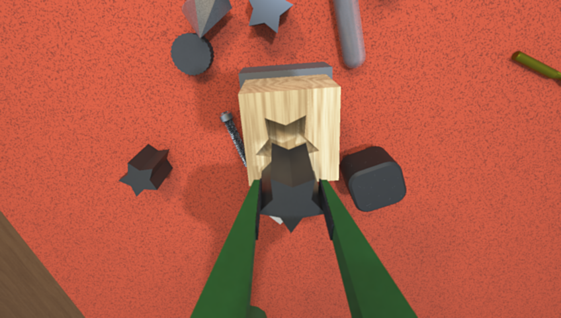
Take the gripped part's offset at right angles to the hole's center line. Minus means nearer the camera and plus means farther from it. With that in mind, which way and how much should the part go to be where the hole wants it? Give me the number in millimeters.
-8.7 mm
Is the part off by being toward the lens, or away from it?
Away from the lens, 8.7 mm.
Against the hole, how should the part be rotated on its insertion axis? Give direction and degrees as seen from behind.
Anticlockwise 4°
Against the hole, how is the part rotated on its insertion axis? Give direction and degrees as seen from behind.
Clockwise 4°
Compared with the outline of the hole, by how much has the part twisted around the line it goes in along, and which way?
Clockwise, 4°.
